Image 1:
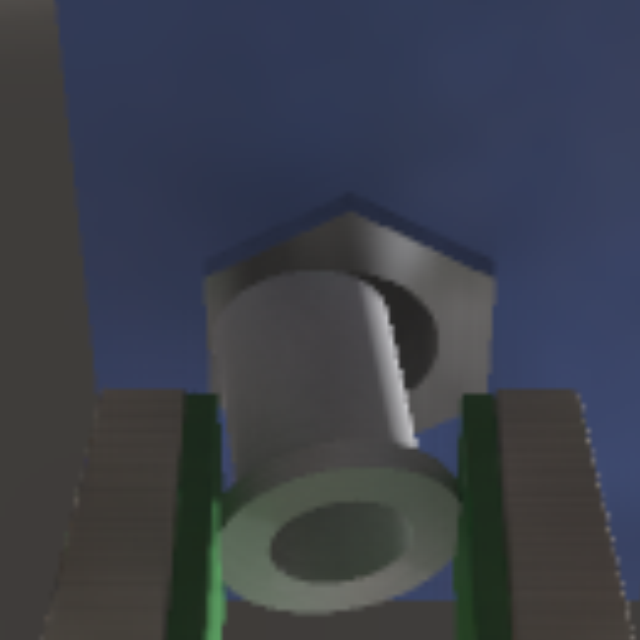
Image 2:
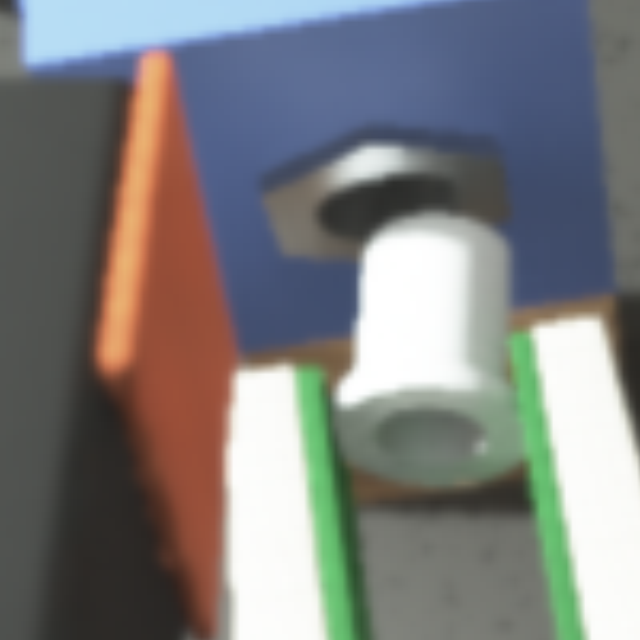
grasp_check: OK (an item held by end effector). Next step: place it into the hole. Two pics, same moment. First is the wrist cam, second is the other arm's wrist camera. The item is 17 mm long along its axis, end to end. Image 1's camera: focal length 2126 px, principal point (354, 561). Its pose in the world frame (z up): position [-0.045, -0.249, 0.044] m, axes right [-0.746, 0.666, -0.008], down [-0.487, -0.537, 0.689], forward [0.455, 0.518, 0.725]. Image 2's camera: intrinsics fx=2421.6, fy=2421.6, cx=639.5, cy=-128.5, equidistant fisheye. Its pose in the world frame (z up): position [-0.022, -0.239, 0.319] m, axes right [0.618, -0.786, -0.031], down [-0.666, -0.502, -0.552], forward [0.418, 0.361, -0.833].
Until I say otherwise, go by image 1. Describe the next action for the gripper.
Tilt the item's back end 9.2° left and 10.2° towards the camera, pivoting on its leading end. Move the item 3.3 mm right and 3.9 mm away from the camera. Then slide it straight in.
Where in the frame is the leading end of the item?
(300, 329)
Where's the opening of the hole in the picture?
(349, 343)
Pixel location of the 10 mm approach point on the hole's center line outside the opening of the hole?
(349, 442)
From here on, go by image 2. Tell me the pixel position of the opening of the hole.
(389, 208)
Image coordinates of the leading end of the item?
(439, 256)
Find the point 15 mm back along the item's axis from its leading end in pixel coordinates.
(431, 411)
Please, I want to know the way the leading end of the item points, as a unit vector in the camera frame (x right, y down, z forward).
[-0.01, -0.72, 0.69]
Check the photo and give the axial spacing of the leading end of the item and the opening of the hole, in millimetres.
3.2 mm
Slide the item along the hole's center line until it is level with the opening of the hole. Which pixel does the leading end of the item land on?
(434, 222)
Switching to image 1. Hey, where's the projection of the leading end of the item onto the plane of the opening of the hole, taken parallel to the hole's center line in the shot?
(301, 299)
